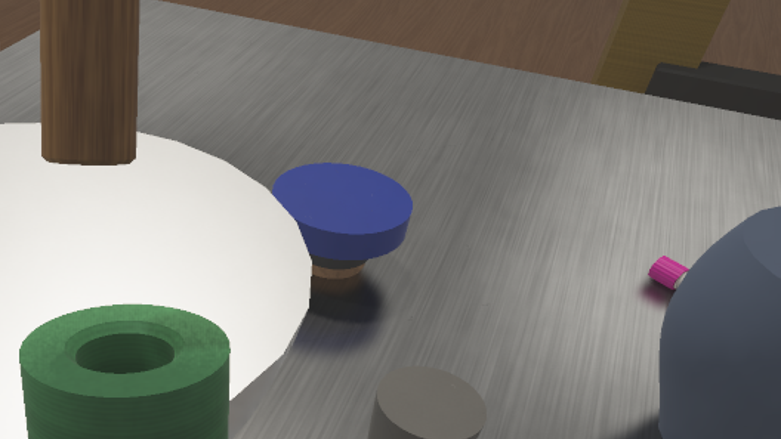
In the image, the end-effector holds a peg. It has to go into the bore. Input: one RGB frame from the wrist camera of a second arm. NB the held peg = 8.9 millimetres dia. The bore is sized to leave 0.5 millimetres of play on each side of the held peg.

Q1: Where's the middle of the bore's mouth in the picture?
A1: (124, 345)

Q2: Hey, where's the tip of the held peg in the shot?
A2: (88, 161)

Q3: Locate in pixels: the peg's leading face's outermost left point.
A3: (46, 160)

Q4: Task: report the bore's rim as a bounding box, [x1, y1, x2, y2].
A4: [74, 324, 174, 368]

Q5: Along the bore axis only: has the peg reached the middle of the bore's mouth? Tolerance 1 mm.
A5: No

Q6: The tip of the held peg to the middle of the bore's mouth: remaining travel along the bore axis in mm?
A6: 17 mm

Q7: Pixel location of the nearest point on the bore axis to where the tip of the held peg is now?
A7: (117, 173)

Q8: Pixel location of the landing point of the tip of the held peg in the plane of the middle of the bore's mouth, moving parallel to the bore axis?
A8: (98, 325)

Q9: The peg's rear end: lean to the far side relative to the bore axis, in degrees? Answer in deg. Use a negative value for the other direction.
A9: 9

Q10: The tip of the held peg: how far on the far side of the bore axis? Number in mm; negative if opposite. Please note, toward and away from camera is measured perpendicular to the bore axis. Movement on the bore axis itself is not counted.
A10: 5

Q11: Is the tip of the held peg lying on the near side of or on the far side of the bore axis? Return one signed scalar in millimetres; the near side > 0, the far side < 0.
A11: -5

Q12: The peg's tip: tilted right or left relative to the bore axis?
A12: Left

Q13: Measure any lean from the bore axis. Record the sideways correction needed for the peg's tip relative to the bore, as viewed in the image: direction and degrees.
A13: Right, 4°

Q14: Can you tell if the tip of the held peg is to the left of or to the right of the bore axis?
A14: Left

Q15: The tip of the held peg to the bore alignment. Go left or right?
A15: Right
